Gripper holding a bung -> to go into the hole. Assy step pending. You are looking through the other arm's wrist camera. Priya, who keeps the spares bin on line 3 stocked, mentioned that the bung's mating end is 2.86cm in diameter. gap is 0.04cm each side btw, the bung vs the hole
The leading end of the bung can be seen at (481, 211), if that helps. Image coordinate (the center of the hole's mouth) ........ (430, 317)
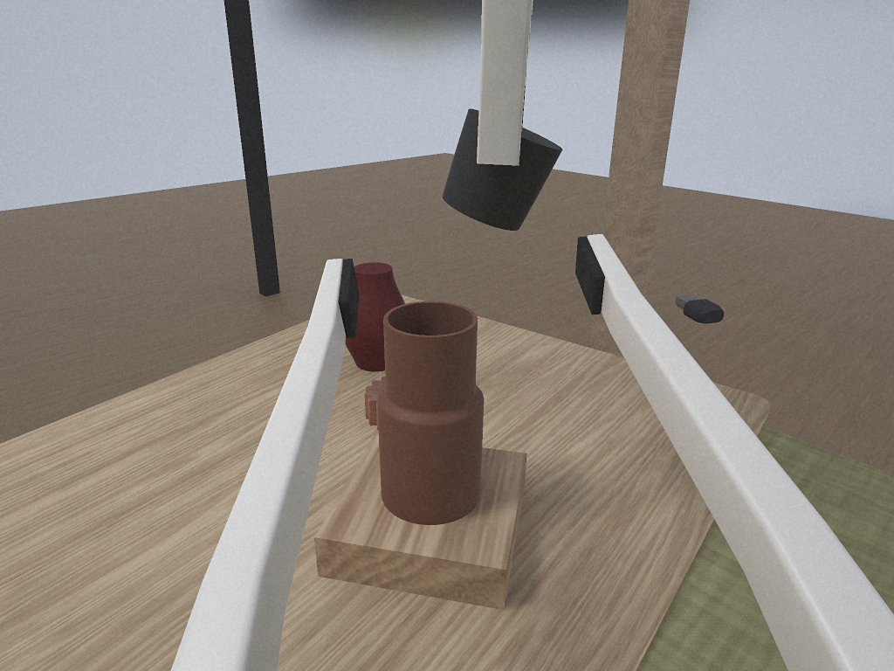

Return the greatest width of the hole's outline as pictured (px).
85 px

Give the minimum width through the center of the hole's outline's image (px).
33 px

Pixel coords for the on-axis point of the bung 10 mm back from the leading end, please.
(493, 181)

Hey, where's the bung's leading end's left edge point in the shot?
(442, 196)

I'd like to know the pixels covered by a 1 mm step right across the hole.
2.9

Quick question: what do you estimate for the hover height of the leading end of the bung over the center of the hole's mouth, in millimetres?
37 mm

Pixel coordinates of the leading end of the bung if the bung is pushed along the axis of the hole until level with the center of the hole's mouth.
(477, 321)

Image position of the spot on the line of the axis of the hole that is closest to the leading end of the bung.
(430, 209)

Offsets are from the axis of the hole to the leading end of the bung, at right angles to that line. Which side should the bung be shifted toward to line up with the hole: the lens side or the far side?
the far side

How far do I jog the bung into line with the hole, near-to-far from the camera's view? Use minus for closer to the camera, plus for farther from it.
+2 mm

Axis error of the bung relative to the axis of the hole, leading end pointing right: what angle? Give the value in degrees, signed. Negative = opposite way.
-20.8

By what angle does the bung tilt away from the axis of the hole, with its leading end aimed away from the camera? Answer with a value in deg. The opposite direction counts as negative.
1.8

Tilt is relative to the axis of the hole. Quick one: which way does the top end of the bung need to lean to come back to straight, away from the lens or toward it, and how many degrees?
Away from the lens, 1.8°

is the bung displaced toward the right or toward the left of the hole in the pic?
toward the right

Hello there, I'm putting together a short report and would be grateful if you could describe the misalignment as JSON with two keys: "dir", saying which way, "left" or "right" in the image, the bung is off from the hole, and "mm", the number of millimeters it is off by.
{"dir": "right", "mm": 16}
